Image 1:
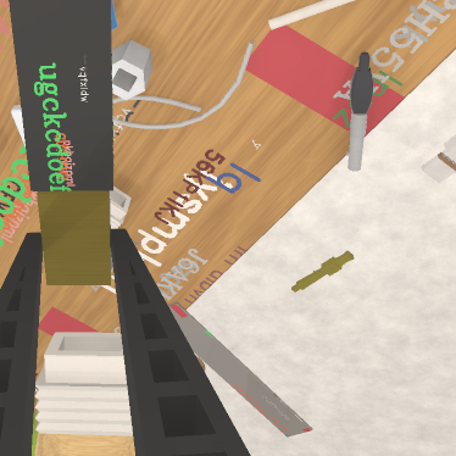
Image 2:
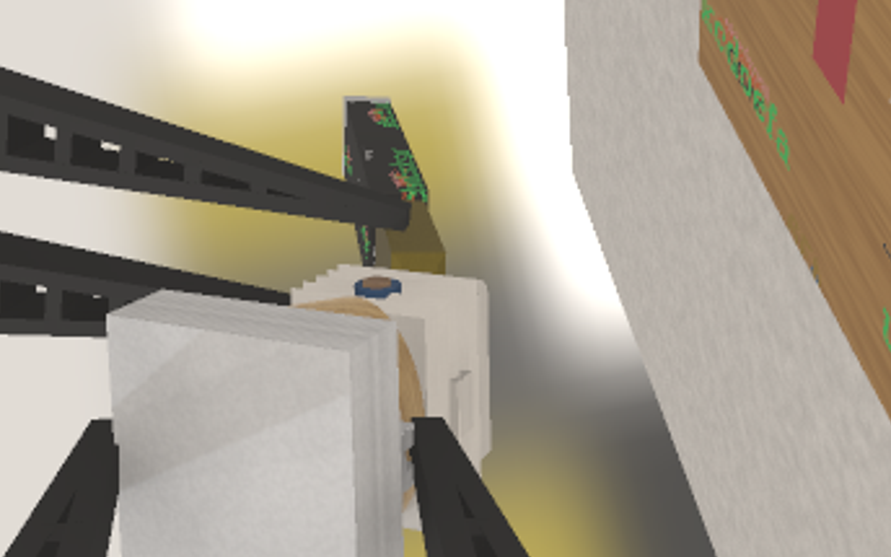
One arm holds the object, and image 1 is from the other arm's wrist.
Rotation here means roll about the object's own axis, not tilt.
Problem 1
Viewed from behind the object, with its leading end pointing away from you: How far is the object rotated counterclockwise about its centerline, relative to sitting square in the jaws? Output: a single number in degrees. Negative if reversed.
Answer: 4

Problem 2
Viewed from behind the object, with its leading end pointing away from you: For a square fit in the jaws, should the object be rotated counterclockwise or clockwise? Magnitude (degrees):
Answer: 4° clockwise

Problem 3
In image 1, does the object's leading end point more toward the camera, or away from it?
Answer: toward

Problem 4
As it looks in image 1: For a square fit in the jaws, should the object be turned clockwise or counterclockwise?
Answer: counterclockwise
